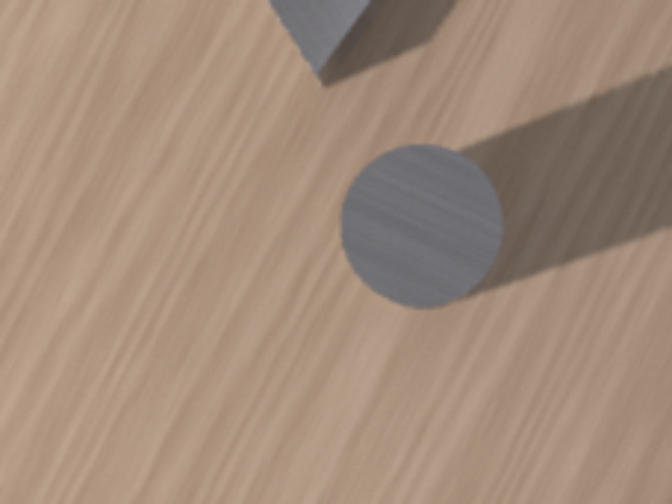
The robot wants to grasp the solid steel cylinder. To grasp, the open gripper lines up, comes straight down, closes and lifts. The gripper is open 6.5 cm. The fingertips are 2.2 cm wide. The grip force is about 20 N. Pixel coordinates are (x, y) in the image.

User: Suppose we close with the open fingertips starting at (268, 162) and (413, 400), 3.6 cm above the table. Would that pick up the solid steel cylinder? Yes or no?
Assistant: No
